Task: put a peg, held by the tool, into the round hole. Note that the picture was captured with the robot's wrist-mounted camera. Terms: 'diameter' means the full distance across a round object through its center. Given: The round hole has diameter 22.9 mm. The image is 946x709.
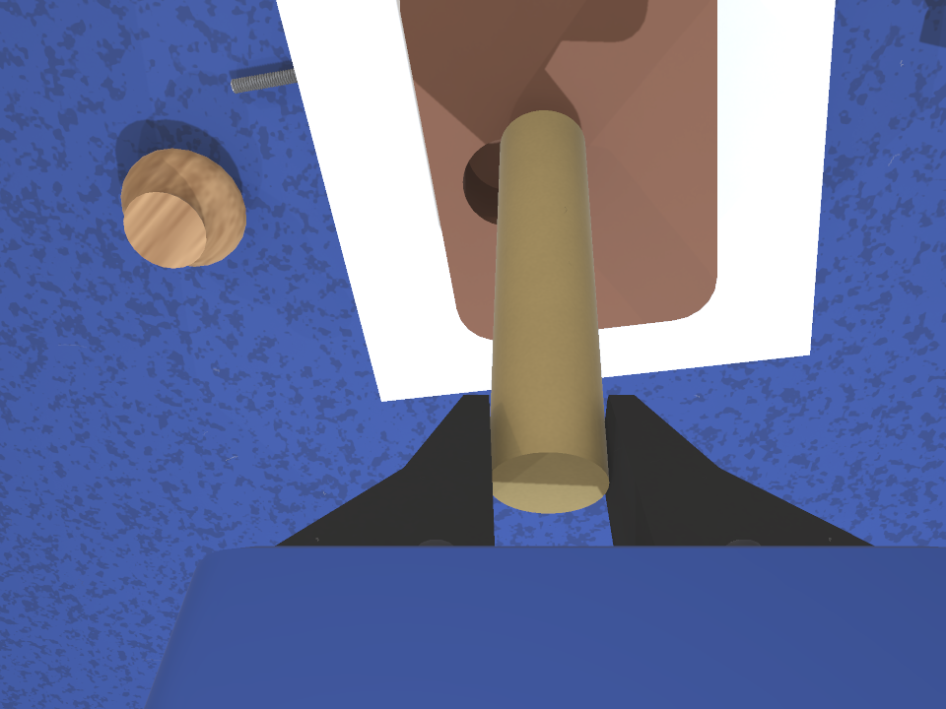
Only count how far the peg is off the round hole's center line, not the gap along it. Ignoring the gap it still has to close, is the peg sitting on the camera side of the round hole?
Yes

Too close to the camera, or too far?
Too close.

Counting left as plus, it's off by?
-8.8 mm

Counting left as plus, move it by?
8.8 mm

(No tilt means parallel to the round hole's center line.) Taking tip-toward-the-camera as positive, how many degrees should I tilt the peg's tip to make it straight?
-19 degrees

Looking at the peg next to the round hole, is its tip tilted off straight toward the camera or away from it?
Its tip is tilted off toward the camera.

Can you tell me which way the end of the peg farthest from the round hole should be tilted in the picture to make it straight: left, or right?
Right

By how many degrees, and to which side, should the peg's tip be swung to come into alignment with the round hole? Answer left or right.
2 degrees, left

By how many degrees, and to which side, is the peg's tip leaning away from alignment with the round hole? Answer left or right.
2 degrees, right
